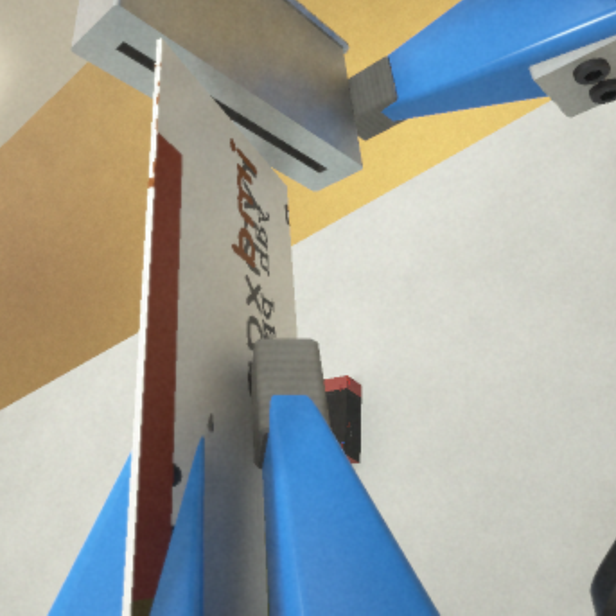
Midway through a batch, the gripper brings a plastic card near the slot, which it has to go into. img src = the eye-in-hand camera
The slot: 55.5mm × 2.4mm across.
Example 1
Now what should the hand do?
Tilt the plastic card's tail end 3° closer to the camera, pivoting on its leading end. Twist it 19° counterclockwise, as seen from its tail end. Then push it straight in.
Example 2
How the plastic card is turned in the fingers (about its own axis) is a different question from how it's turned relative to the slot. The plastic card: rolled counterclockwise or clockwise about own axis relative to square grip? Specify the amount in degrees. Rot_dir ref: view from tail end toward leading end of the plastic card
28° counterclockwise
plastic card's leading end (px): [233, 125]
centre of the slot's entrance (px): [235, 116]
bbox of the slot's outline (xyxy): [115, 41, 327, 173]
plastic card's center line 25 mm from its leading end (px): [235, 244]
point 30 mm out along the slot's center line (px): [239, 256]
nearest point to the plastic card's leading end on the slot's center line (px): [235, 124]
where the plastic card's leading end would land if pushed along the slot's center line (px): [233, 117]
